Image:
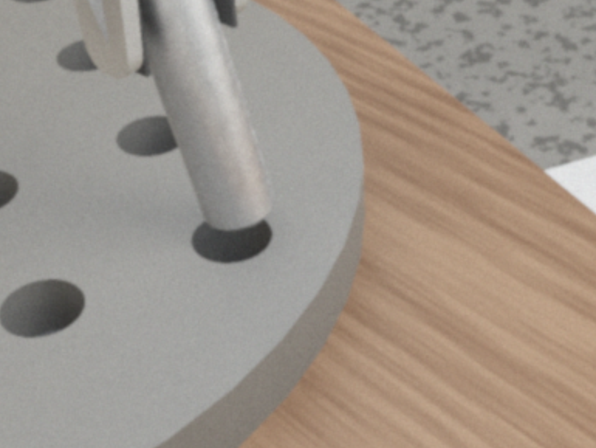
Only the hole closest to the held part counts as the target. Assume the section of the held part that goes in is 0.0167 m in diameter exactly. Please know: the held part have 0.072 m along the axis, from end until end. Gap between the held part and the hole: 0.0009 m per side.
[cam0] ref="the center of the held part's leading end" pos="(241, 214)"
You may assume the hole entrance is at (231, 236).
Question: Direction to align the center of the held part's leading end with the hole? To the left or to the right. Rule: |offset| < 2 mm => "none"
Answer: left
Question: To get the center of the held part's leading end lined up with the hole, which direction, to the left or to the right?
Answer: left
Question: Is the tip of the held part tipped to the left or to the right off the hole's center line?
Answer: right
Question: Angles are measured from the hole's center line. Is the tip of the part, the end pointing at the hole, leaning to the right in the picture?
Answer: Yes
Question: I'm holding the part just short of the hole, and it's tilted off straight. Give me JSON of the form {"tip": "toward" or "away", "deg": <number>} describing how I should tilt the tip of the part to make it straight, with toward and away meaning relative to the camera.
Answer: {"tip": "away", "deg": 4}
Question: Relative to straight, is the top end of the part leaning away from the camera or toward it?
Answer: It leans 4 degrees away from the camera.
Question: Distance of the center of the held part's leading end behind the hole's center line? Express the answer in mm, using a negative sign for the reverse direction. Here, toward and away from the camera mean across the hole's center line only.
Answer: 3
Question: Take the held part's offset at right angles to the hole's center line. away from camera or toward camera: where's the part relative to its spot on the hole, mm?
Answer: away from camera, 3 mm
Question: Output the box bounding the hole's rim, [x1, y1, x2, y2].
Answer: [191, 212, 272, 263]
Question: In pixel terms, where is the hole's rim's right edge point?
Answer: (272, 231)
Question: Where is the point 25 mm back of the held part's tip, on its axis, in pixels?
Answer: (210, 121)
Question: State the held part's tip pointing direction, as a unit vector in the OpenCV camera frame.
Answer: [0.22, 0.77, 0.60]
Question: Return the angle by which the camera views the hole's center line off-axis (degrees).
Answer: 51
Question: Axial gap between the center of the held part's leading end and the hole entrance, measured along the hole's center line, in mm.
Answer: 4 mm
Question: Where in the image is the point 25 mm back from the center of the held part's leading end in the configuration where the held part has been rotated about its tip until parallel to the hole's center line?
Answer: (230, 121)
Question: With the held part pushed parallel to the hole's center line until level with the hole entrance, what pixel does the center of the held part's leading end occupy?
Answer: (243, 226)
